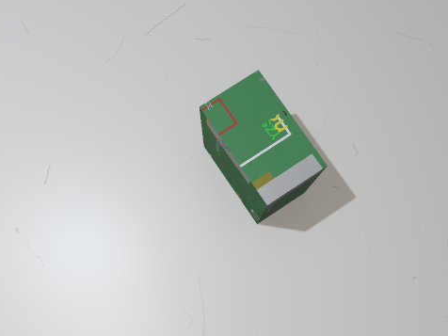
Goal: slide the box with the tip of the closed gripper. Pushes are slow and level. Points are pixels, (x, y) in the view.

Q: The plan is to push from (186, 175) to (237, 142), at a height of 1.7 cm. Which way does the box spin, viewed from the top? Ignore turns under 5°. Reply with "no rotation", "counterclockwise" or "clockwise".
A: clockwise

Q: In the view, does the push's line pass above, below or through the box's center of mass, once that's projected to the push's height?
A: Above it

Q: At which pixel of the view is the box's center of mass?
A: (257, 154)

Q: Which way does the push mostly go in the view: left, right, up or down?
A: right
